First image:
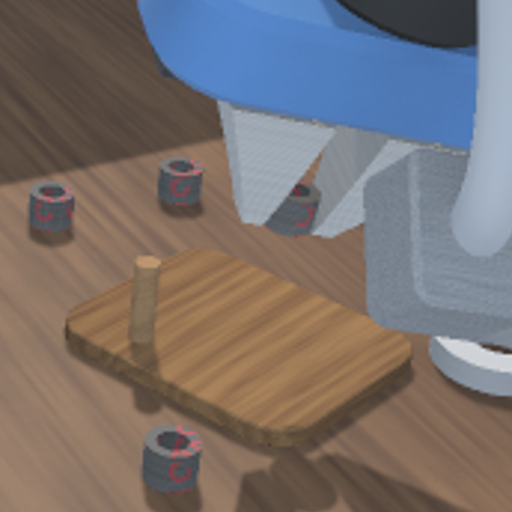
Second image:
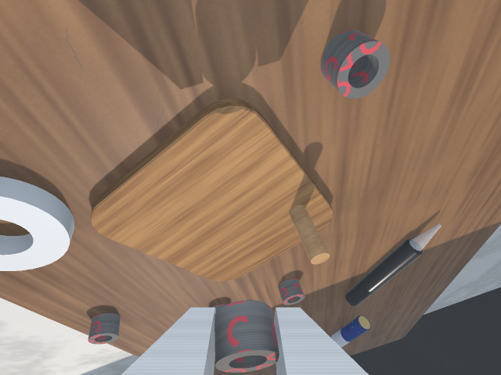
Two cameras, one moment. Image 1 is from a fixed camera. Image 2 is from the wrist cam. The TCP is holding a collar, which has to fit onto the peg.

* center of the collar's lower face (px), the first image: [285, 224]
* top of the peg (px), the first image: [148, 262]
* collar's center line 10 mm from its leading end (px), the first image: [294, 192]
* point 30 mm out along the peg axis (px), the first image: [157, 165]
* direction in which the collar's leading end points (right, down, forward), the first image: [-0.18, 0.90, 0.39]
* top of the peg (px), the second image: [320, 258]
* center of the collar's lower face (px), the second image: [243, 313]
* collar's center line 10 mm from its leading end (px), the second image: [247, 357]
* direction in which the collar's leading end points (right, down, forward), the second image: [-0.12, -0.67, 0.74]
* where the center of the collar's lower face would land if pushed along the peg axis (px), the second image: [230, 252]
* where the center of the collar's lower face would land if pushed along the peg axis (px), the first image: [278, 284]
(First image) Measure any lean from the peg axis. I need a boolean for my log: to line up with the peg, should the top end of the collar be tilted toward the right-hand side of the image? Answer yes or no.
no
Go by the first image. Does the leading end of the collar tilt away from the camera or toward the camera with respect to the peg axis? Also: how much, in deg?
away, 0.4°
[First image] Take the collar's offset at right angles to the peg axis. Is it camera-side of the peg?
Yes.
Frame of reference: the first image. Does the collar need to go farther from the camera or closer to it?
Farther from the camera, by 3.6 mm.
